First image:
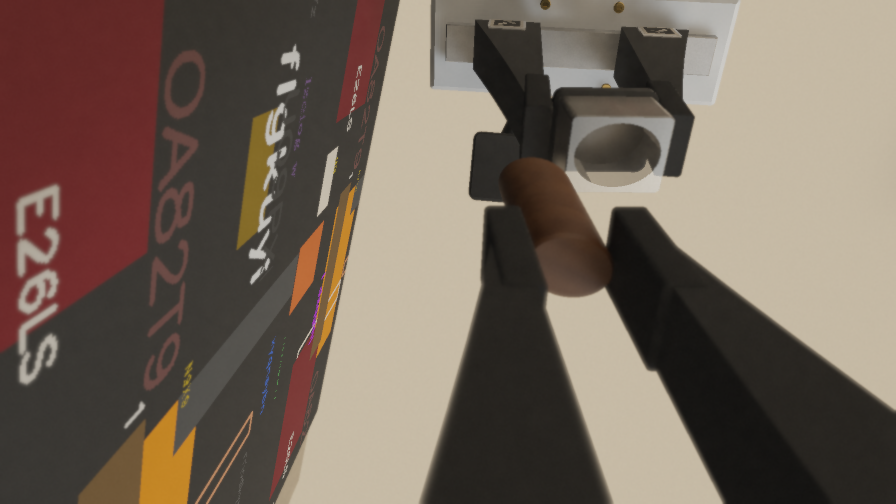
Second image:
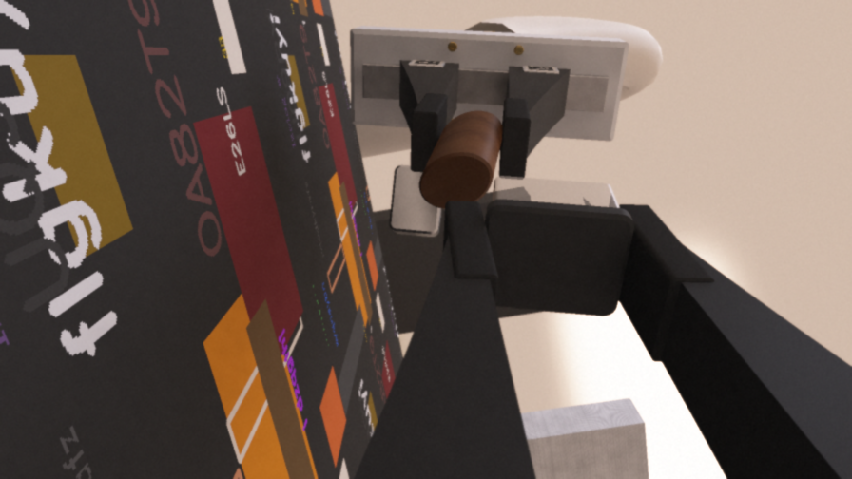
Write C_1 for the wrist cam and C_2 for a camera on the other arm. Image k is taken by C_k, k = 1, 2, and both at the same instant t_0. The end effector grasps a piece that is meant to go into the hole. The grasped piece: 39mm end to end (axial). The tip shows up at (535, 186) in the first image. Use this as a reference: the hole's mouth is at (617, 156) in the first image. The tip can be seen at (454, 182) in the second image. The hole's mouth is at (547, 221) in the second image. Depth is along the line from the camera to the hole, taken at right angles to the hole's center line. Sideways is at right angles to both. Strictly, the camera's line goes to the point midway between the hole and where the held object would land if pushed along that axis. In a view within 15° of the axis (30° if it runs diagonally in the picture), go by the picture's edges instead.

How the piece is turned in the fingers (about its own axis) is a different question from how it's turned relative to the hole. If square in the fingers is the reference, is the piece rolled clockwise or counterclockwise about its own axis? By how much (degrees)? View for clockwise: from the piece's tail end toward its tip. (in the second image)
clockwise, 30°
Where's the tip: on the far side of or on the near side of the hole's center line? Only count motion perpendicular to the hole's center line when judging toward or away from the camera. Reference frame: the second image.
near side
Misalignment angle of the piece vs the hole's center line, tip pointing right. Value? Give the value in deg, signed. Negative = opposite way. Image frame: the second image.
-4
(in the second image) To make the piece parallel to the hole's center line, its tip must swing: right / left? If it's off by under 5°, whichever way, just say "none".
none
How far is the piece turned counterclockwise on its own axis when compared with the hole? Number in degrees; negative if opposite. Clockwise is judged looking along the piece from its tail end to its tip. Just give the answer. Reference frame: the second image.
-30
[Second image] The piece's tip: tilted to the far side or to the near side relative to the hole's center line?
far side
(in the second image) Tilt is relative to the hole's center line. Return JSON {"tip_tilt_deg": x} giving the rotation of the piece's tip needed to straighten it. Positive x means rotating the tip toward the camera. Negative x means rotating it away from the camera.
{"tip_tilt_deg": 3}
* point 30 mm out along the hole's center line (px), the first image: (648, 201)
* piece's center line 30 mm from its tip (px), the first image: (561, 246)
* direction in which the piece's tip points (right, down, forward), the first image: [-0.10, -0.57, 0.82]
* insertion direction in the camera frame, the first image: [-0.03, -0.52, 0.85]
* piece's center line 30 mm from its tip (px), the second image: (468, 145)
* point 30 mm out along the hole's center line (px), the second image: (541, 181)
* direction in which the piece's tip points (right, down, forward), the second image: [-0.19, 0.50, -0.85]
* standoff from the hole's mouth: 13 mm
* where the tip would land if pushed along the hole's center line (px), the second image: (451, 200)
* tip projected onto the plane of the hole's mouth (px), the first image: (528, 167)
